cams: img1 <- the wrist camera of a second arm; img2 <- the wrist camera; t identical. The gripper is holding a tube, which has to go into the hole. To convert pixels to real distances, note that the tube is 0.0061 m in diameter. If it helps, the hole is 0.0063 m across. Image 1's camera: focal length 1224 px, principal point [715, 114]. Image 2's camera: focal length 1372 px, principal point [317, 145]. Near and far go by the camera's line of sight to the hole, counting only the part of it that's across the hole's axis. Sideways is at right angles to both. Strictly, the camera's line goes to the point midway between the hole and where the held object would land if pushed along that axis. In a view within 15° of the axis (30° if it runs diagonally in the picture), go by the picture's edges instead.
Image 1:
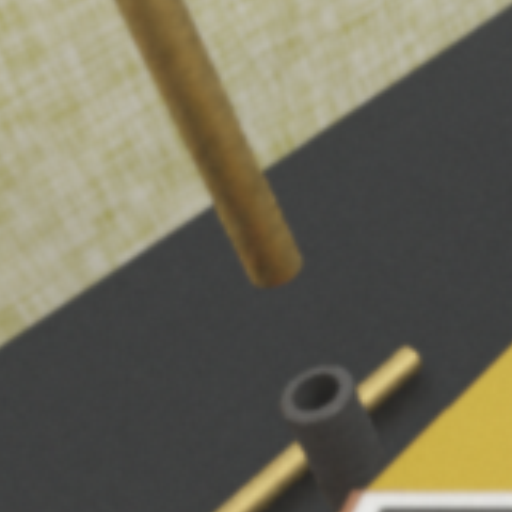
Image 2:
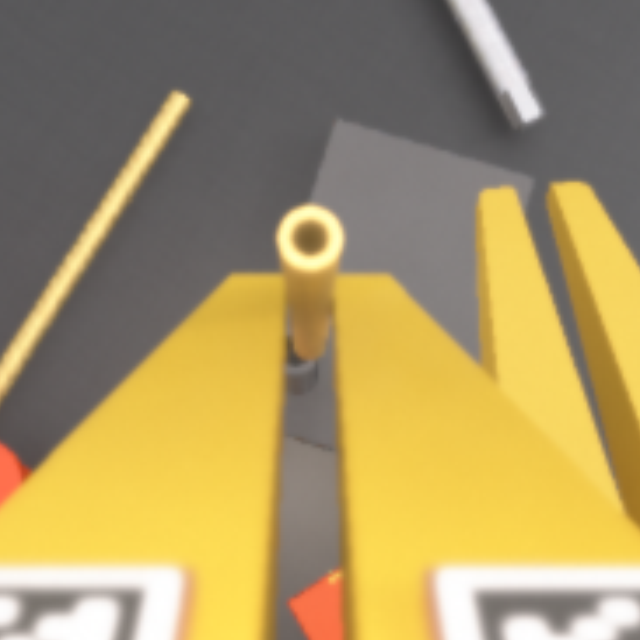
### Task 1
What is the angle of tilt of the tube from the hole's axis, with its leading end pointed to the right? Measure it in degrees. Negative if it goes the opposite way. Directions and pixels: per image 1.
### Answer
0

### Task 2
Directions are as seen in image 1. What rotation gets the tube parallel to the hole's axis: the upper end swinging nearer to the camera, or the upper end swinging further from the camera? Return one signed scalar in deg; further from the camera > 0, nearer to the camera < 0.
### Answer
1

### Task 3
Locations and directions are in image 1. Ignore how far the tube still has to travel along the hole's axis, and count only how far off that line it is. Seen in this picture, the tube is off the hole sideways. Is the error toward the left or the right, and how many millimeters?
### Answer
Toward the right, 2 mm

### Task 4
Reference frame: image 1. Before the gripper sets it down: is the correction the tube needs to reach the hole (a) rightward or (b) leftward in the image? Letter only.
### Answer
b

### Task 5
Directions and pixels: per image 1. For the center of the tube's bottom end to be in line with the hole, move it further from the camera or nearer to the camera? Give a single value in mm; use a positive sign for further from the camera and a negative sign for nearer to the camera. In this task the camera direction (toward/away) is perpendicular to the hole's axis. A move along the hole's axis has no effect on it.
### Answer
2

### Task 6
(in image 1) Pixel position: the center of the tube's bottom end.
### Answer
[276, 268]

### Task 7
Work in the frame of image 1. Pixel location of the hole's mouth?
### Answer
[315, 392]

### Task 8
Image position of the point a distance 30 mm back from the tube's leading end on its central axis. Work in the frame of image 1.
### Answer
[180, 65]

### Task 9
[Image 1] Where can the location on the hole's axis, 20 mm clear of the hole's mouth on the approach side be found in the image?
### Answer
[265, 284]

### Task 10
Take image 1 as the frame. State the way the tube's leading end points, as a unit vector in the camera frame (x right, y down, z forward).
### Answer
[0.11, 0.78, 0.61]

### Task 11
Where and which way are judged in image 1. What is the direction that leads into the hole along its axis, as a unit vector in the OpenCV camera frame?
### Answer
[0.11, 0.79, 0.60]

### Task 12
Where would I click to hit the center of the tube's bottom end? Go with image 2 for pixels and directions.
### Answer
[309, 342]

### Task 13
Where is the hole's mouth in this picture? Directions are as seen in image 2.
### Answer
[295, 350]

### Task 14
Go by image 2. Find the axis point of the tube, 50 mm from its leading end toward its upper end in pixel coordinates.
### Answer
[310, 313]

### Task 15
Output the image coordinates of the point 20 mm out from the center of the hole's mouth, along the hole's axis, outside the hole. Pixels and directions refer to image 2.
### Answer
[293, 340]

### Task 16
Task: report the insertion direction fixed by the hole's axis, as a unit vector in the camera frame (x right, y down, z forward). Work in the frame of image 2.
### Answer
[0.00, 0.24, 0.97]

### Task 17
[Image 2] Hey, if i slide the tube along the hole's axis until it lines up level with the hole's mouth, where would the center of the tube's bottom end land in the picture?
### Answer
[310, 354]

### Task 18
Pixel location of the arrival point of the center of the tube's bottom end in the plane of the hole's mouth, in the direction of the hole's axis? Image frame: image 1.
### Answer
[334, 396]

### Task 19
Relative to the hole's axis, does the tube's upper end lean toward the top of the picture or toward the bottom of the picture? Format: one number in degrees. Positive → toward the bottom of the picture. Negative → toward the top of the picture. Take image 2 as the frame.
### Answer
1

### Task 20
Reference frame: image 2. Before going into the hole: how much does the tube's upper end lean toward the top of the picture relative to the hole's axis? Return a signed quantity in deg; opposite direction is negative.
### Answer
-1

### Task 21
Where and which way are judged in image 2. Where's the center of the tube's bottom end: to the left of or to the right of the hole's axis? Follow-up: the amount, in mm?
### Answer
right, 3 mm

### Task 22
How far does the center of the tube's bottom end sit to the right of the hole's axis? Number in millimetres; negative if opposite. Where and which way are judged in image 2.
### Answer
3
